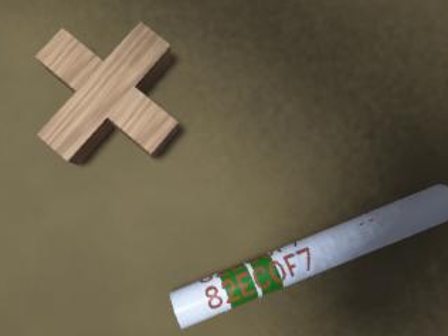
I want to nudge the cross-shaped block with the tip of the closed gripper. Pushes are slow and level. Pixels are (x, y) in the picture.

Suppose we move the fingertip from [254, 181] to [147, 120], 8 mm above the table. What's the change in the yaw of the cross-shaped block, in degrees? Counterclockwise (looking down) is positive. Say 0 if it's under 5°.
0
